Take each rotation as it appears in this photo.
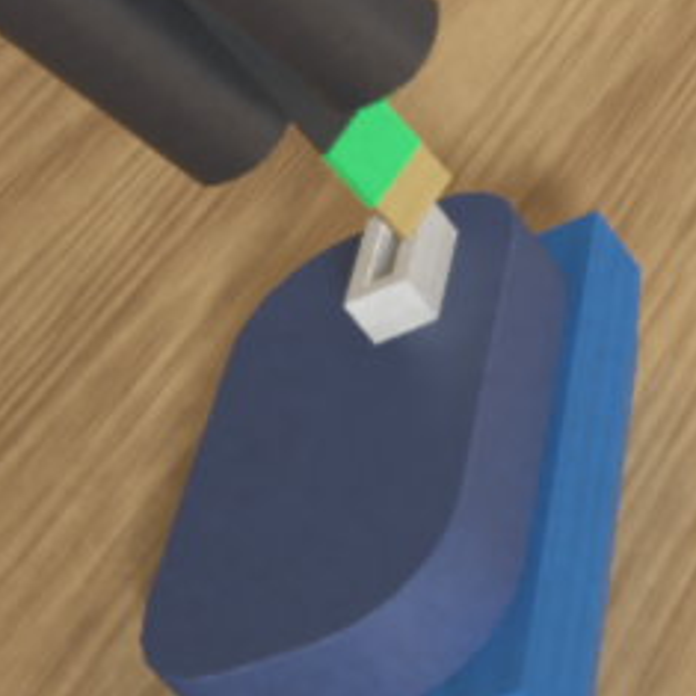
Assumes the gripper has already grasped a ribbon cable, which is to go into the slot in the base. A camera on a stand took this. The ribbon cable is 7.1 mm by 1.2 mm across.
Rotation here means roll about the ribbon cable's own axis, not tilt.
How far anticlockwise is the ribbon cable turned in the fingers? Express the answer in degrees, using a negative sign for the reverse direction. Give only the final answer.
-24.2
